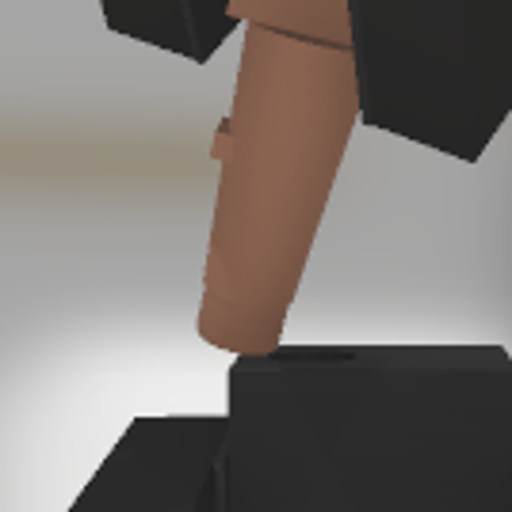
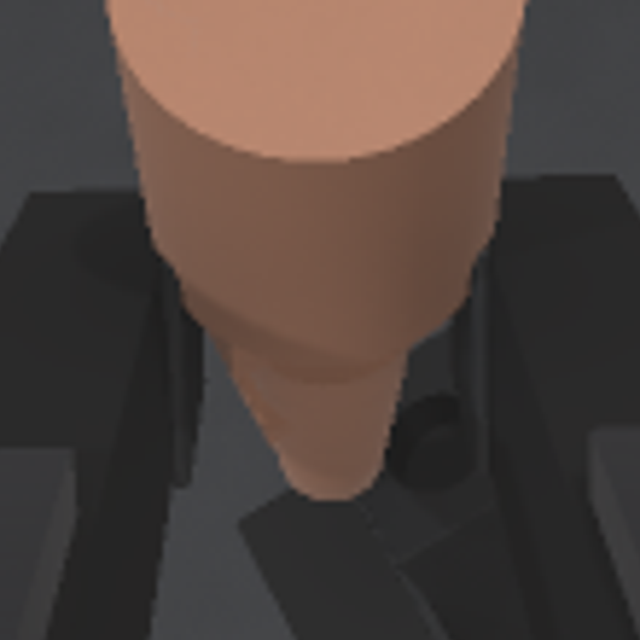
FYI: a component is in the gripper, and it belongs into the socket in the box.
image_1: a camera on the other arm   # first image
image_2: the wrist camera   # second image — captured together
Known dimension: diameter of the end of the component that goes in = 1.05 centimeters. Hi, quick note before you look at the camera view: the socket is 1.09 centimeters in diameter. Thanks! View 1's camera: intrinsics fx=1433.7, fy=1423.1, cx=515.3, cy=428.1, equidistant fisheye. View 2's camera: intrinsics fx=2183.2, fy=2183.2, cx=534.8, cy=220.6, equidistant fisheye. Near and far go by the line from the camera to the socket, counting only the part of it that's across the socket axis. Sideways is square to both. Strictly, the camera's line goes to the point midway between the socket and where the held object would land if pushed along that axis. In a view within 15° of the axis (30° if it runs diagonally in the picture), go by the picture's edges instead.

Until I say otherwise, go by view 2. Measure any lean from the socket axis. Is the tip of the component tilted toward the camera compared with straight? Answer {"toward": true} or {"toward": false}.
{"toward": false}
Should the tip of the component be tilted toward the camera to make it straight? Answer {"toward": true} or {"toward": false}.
{"toward": true}
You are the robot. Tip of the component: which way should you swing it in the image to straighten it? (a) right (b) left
a
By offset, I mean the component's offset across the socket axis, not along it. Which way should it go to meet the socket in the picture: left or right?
Right
